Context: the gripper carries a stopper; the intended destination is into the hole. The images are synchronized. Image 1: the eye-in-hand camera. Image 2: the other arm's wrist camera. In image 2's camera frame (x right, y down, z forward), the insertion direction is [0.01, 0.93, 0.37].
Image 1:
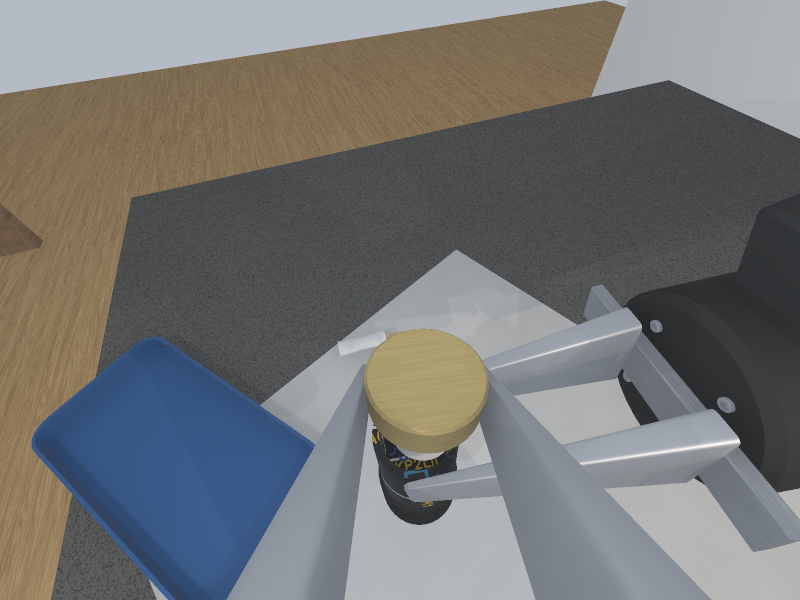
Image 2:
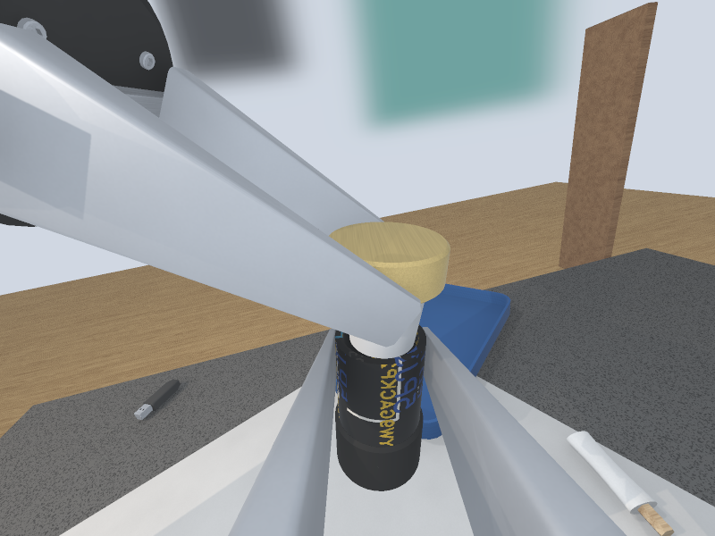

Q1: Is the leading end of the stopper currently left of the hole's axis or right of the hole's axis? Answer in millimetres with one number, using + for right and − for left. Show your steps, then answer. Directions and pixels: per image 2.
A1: Leading end at (381, 336), hole at (380, 334)
Gap along the axis ≈ 0.8 mm
Pushed straight in, it lands at (381, 338)
Its miss has a component of 1.6 px right
Scale that way ≈ 2.68 px/mm
Offset = 1.6 / 2.68 = 0.6 mm
So: 0.6

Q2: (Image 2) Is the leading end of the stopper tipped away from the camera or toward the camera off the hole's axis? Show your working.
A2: Leading end at (381, 336)
30 mm back along its center line: (385, 261)
If it were straight, that would be at (383, 260)
The difference has a component of 1.7 px toward the camera
At about 1.07 px/mm, that's 1.7 / 1.07 = 1.6 mm
Its back end leans asin(1.6 / 30) = 3° that way, so its leading end points away from the camera
So: away

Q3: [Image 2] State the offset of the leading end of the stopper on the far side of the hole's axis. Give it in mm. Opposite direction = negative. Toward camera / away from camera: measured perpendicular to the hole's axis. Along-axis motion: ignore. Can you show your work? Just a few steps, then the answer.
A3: Image 2: leading end at (381, 336), hole at (380, 334)
Image 1: leading end at (421, 429), hole at (415, 431)
Let g be the gap along the axis, d the offset away from image 2's camera, and s the offset to the right in image 2
s ≈ 0.6 mm
In image 2 it looks -0.7 mm out along the axis: 0.83 g + 0.56 d = -0.7
In image 1 it looks 2.5 mm across the axis (right is positive): -1.0 d - 0.01 s = 2.5
Solving: g = 0.8 mm, d = -2.5 mm
So: -2.5
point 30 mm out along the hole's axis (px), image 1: (413, 392)
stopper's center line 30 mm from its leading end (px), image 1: (425, 387)
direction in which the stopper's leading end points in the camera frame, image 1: [0.01, 0.73, 0.69]
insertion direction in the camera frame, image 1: [0.06, 0.71, 0.70]
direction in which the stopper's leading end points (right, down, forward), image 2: [-0.01, 0.91, 0.43]
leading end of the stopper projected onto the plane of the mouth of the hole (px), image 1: (421, 430)
